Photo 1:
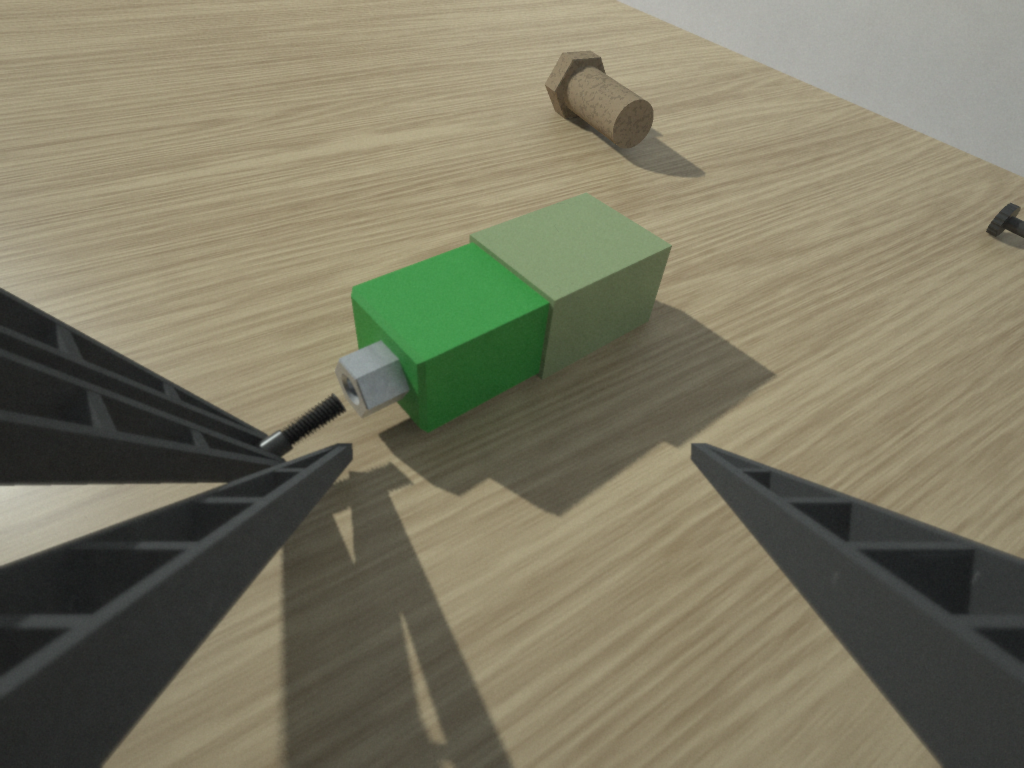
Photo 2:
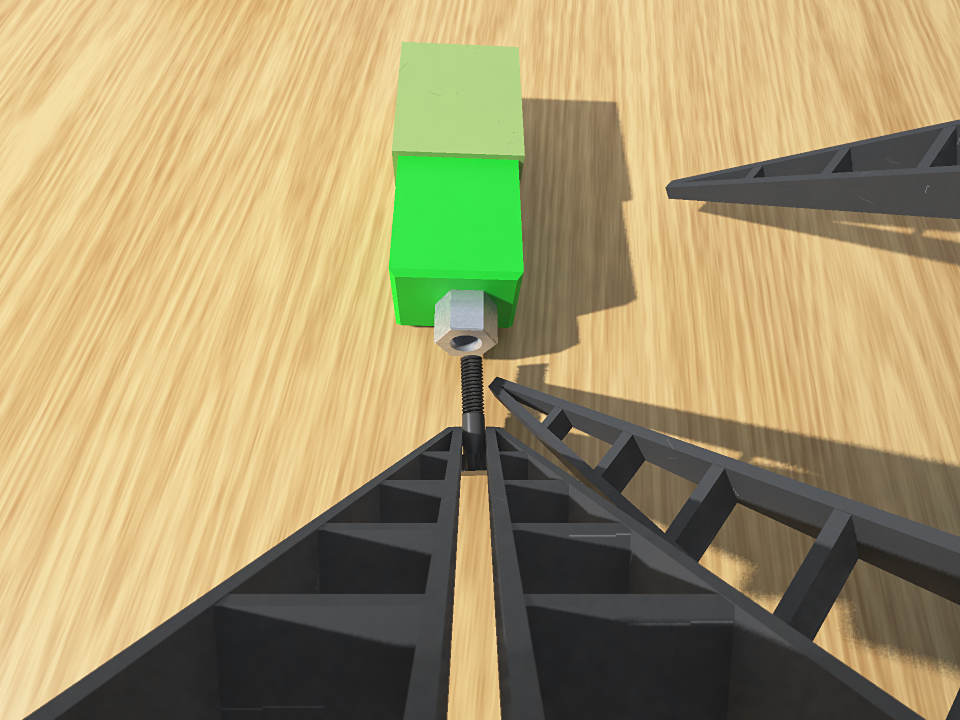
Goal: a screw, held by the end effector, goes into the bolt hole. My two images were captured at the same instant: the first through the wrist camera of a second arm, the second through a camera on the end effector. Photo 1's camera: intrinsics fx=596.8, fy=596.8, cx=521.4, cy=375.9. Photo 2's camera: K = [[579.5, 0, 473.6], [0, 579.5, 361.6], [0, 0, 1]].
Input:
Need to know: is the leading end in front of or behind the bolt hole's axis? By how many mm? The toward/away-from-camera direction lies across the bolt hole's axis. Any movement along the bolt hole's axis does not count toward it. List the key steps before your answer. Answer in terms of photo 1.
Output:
Photo 1: leading end at (339, 402), bolt hole at (350, 389)
Photo 2: leading end at (471, 358), bolt hole at (465, 343)
Let g be the gap along the axis, d the offset away from photo 1's camera, and s the offset downward in photo 1
s ≈ 1.8 mm
In photo 1 it looks 3.5 mm out along the axis: 0.97 g + 0.26 d = 3.5
In photo 2 it looks 1.5 mm across the axis (right is positive): -0.69 d + 0.73 s = 1.5
Solving: g = 3.7 mm, d = -0.3 mm
Answer: In front, 0.3 mm
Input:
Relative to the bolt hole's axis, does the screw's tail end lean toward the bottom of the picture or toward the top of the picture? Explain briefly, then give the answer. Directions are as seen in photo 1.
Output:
Leading end at (339, 402)
10 mm back along its center line: (304, 426)
If it were straight, that would be at (301, 420)
The difference has a component of 6.9 px toward the bottom of the picture
At about 4.17 px/mm, that's 6.9 / 4.17 = 1.7 mm
Its tail end leans asin(1.7 / 10) = 10° that way, so its leading end points toward the top of the picture
Answer: Down
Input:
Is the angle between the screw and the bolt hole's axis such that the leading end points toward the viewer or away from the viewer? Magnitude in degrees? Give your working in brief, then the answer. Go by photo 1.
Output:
If it were straight, the screw would be seen about 76° from end-on
It's seen about 83° from end-on
Its tail end leans 83 - 76 = 7° away from the viewer, so its leading end points toward the viewer
Answer: Toward, 7°
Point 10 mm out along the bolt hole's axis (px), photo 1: (312, 406)
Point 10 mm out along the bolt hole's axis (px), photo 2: (465, 377)
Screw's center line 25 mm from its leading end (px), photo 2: (474, 453)
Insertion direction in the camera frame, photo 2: [0.00, -0.89, 0.46]
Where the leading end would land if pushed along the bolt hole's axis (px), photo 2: (471, 345)
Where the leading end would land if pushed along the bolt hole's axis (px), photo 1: (353, 395)
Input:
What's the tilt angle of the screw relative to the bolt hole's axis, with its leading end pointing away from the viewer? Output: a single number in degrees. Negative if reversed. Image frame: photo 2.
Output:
-12
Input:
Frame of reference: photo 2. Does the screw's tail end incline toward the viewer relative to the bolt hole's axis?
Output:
No
